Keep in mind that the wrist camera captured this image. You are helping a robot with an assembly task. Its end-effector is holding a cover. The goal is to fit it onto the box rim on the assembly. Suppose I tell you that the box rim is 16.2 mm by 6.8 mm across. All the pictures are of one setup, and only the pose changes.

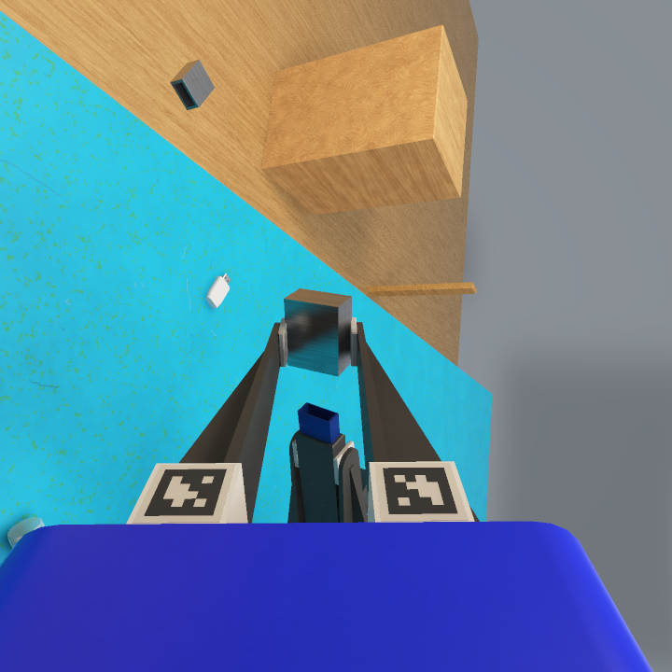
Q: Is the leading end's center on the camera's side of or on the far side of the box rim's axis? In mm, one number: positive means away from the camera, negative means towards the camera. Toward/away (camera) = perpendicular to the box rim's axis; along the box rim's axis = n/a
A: -4.3

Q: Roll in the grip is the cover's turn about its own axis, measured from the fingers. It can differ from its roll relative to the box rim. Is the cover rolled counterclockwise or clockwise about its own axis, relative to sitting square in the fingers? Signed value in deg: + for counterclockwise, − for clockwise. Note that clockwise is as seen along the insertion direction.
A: -25

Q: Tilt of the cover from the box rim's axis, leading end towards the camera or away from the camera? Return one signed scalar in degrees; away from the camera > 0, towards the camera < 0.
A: -4

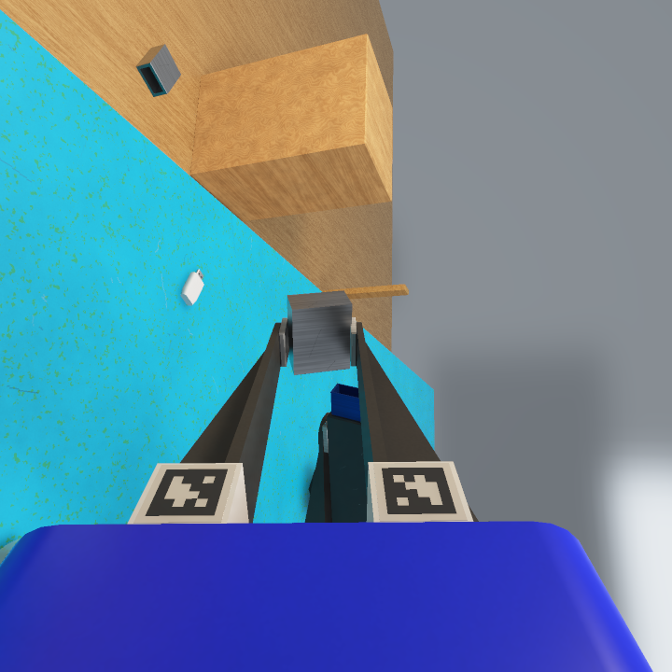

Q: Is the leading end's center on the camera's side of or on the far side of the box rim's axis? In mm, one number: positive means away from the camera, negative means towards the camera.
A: -2.9

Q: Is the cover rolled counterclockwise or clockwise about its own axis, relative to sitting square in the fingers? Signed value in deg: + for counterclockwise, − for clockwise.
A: +13

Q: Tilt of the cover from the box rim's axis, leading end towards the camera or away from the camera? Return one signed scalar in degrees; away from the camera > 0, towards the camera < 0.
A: +1

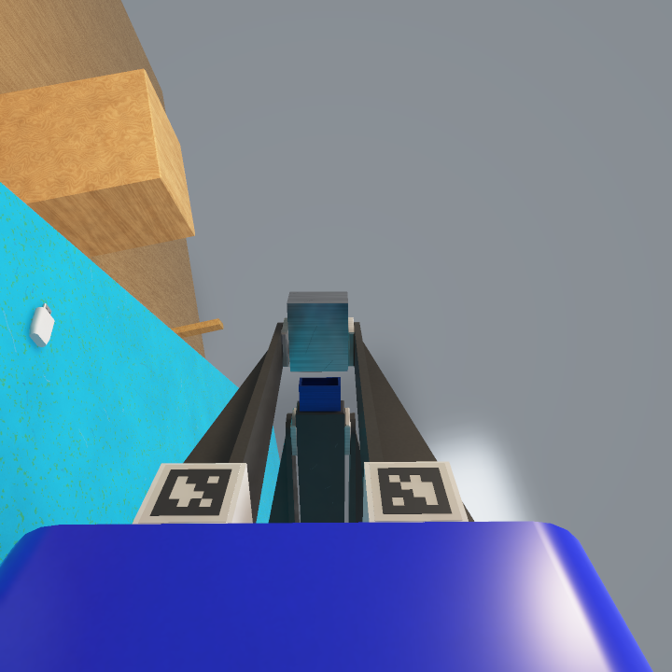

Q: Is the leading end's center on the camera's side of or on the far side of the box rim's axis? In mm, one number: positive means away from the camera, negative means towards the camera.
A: 0.0

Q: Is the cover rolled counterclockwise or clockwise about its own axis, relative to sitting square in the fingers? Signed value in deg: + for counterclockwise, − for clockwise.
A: 0

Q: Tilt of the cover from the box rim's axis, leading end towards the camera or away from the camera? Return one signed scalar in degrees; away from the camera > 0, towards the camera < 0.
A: 0

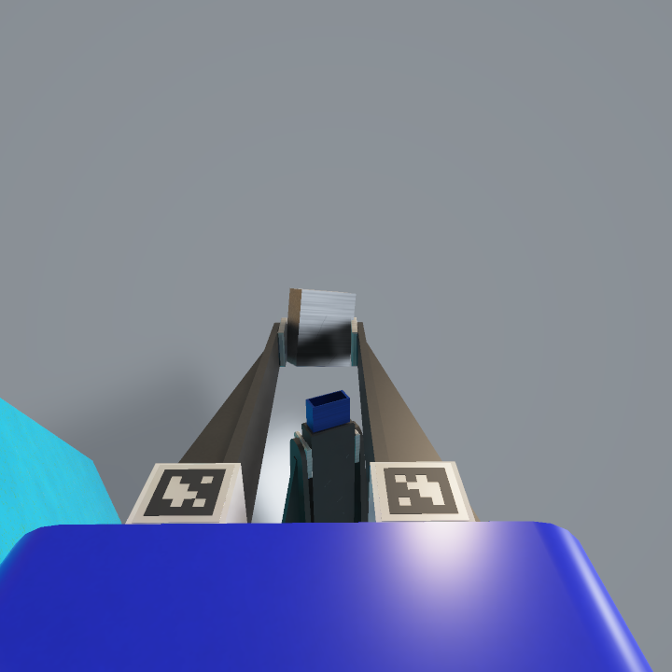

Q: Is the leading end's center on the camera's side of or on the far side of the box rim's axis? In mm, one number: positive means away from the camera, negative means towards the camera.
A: -1.8

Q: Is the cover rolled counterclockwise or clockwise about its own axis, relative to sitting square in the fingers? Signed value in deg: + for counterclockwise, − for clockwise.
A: +26

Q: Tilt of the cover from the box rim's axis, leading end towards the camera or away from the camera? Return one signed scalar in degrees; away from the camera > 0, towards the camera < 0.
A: -19

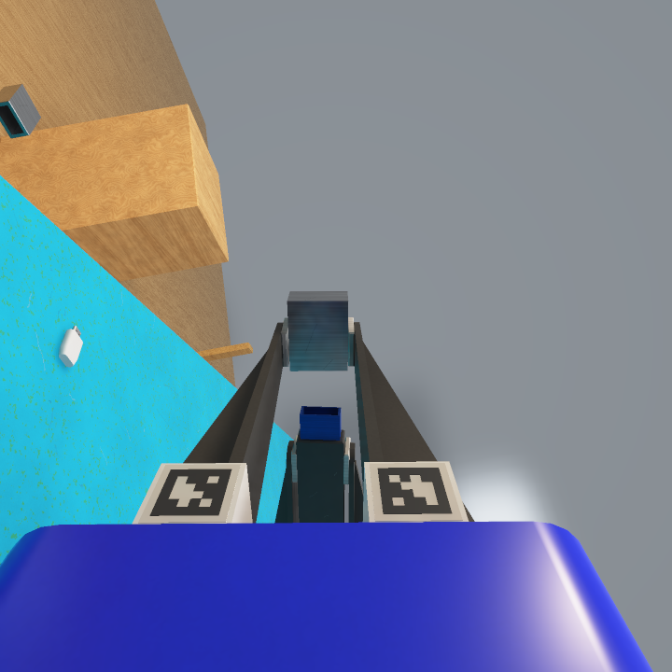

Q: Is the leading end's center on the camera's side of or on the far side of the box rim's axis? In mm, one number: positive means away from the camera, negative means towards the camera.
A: -2.1

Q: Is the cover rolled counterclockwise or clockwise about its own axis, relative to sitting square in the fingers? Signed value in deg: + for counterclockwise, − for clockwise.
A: 0

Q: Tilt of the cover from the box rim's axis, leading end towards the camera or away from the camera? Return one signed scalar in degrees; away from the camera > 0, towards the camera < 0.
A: 0

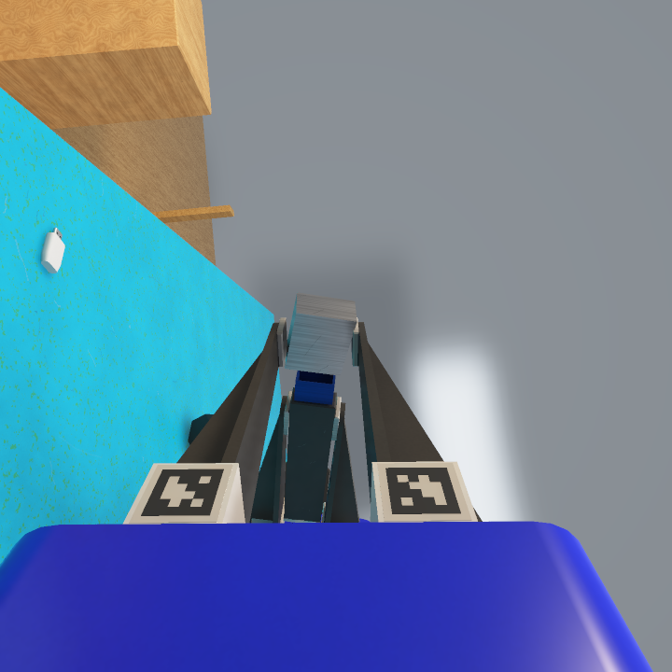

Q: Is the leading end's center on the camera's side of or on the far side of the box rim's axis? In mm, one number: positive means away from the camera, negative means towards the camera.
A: -5.1

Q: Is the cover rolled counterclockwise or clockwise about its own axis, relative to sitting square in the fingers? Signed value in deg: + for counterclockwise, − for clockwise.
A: +2

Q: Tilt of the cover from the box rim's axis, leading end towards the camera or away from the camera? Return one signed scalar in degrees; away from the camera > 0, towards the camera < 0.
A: +3

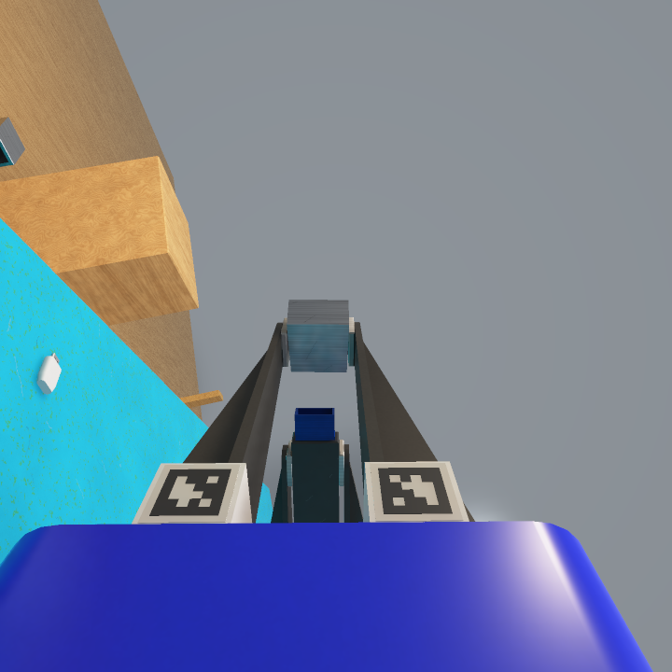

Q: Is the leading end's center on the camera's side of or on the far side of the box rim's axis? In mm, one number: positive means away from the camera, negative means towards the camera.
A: -1.5

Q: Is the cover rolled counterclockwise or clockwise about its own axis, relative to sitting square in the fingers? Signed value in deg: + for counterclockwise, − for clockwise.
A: 0

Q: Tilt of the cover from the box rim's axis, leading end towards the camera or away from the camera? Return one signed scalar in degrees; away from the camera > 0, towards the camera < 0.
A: +32

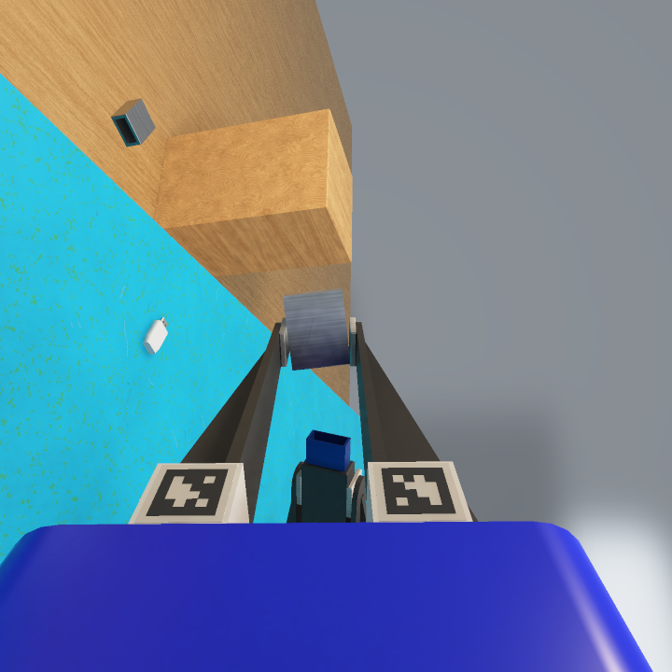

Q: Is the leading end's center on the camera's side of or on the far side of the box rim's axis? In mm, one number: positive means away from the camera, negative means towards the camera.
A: +3.9

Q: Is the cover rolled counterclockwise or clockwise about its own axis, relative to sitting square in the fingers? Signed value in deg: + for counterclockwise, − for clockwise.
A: +1

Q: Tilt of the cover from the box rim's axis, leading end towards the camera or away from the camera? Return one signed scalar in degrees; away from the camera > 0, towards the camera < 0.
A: -13
